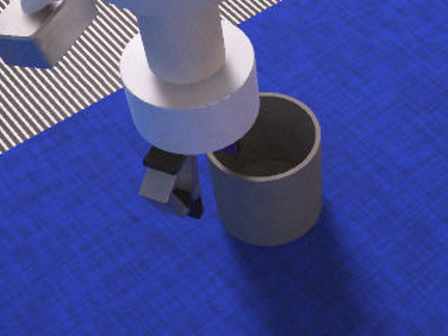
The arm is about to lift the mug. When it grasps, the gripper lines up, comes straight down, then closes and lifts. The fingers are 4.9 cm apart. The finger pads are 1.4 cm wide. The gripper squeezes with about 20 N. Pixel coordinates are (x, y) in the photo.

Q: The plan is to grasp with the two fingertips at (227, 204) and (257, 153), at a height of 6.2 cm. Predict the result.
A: It's held firmly, and lifts cleanly.
